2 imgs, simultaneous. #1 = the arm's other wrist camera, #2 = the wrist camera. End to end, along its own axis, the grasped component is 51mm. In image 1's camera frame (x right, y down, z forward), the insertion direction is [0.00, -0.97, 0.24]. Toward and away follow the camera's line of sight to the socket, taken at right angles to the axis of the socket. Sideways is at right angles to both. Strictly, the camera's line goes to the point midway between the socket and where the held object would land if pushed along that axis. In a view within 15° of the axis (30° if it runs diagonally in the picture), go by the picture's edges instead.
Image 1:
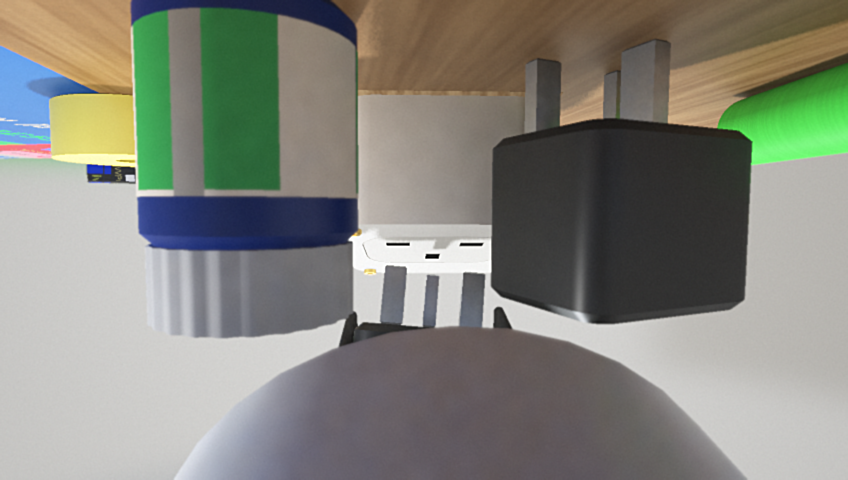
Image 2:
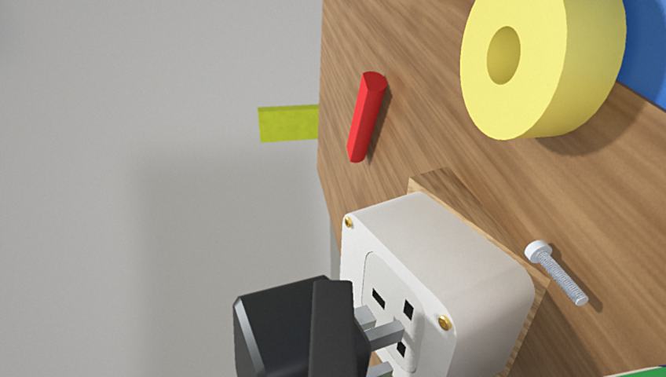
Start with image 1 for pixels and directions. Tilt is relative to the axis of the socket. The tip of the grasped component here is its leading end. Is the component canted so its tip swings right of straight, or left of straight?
Right
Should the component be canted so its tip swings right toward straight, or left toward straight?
Left
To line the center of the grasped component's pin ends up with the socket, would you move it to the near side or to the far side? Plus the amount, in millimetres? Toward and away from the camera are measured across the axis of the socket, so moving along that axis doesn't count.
Far side, 6 mm
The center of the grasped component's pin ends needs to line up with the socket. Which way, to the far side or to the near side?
Far side
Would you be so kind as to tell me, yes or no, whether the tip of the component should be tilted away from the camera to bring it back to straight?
Yes
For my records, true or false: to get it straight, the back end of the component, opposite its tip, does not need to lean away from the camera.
True
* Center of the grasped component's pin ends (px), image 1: x=433, y=272
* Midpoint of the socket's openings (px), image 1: x=433, y=251
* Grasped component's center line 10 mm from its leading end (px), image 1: x=431, y=305
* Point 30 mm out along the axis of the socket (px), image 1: x=434, y=347
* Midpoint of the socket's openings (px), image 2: x=389, y=311
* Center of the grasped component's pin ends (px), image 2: x=381, y=330
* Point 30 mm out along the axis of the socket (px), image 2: x=322, y=343
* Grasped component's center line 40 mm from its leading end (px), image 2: x=278, y=365
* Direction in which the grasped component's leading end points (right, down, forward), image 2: [0.90, -0.14, 0.41]
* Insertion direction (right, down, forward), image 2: [0.87, -0.25, 0.42]
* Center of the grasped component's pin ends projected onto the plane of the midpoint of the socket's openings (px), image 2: x=398, y=322
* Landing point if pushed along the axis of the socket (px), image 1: x=433, y=247
